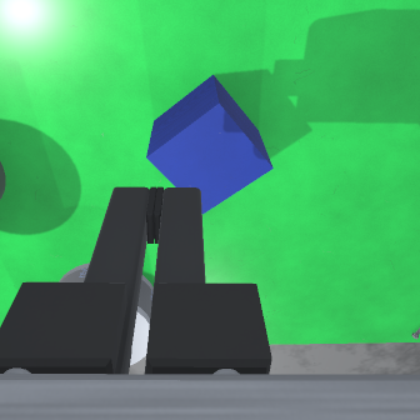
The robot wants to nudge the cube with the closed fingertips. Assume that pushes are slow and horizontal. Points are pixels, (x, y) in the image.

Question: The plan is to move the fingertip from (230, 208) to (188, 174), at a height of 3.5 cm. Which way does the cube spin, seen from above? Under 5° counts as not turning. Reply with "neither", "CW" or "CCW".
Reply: CW
